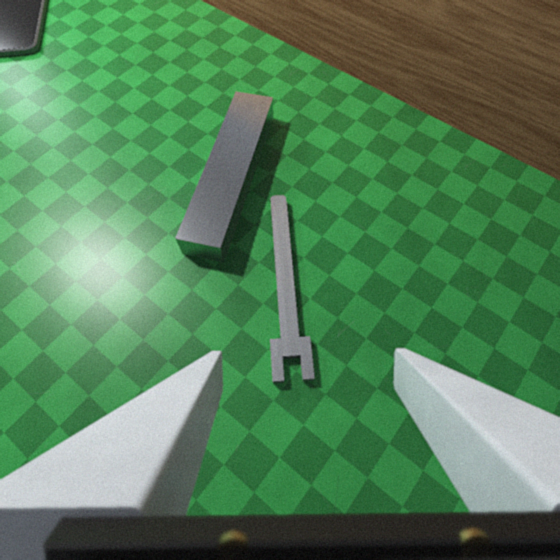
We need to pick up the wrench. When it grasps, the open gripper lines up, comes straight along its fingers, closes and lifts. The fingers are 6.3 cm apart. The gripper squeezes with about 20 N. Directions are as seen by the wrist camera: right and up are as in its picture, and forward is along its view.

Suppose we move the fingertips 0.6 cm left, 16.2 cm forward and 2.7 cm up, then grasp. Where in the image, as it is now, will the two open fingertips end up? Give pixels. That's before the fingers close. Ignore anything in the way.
(244, 287) and (326, 286)

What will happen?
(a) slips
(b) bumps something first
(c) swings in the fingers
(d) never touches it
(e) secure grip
d

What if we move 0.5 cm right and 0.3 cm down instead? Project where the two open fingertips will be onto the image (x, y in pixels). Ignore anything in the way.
(235, 376) and (407, 374)

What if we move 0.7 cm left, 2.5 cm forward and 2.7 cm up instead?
(214, 295) and (360, 293)

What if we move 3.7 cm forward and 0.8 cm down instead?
(233, 369) and (371, 367)

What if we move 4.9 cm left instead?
(89, 370) and (261, 367)

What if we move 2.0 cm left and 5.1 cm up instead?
(169, 230) and (341, 228)

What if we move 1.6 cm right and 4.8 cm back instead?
(258, 413) and (512, 409)

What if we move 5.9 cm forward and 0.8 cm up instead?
(239, 328) and (361, 326)

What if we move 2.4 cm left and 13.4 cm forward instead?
(215, 327) and (305, 326)
